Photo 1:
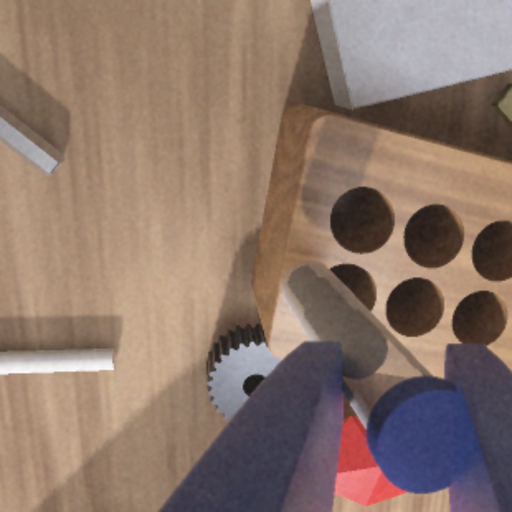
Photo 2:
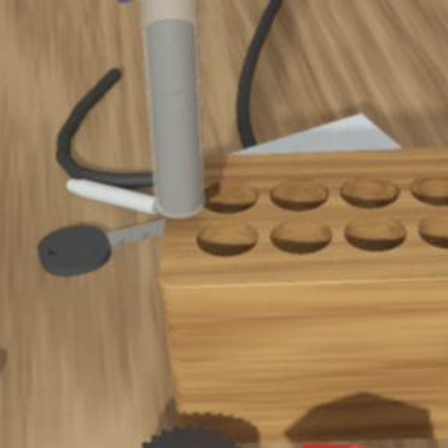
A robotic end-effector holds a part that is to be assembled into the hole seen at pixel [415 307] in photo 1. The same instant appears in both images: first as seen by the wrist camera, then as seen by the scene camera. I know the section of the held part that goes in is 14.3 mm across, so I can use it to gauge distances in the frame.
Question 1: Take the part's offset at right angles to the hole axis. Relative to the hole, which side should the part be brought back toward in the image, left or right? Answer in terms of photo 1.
Right

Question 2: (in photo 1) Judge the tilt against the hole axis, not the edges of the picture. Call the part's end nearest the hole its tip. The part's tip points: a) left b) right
a

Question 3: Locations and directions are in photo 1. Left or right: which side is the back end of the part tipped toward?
Right

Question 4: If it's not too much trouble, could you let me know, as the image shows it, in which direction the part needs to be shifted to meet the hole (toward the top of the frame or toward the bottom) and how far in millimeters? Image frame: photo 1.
Toward the bottom of the frame, 11.7 mm

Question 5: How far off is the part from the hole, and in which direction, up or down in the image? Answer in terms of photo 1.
11.7 mm up

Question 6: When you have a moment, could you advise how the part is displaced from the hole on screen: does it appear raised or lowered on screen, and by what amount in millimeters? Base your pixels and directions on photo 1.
Raised, 11.7 mm
